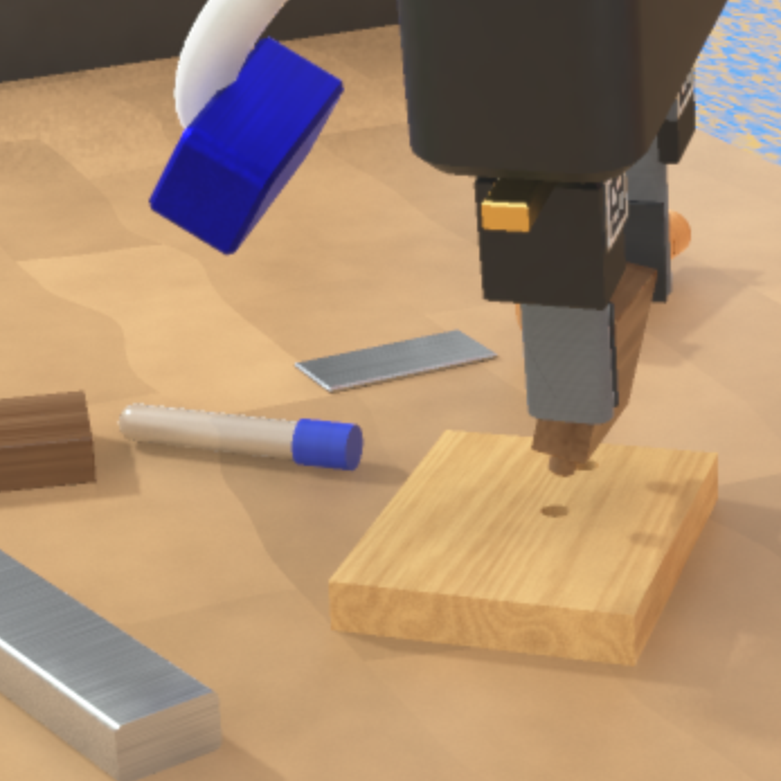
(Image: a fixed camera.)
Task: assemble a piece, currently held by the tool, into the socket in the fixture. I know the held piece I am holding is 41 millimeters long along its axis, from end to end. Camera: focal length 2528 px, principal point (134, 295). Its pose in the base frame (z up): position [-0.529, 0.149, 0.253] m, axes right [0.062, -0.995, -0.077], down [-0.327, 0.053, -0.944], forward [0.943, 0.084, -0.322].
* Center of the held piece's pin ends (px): (575, 452)
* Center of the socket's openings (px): (570, 487)
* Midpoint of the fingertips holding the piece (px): (602, 349)
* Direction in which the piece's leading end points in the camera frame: [-0.14, 0.93, 0.35]
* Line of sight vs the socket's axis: 66°
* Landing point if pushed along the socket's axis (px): (576, 497)
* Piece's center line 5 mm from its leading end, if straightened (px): (575, 431)
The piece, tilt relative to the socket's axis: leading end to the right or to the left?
Left
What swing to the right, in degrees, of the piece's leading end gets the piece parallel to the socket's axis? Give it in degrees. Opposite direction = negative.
12
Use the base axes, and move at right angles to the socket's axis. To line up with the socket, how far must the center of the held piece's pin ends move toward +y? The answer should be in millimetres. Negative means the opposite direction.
0.9
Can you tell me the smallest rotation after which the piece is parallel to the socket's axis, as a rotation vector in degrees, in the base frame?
[-12, 1, 0]
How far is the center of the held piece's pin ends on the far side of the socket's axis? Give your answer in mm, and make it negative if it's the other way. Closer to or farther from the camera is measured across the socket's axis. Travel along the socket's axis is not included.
-5.5
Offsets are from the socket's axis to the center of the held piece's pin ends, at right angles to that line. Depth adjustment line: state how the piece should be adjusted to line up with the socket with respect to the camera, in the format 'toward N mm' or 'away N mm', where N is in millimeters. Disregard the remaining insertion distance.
away 5.5 mm
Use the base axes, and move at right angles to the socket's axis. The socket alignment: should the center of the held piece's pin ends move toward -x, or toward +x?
+x
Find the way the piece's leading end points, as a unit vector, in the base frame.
[0.02, 0.21, -0.98]
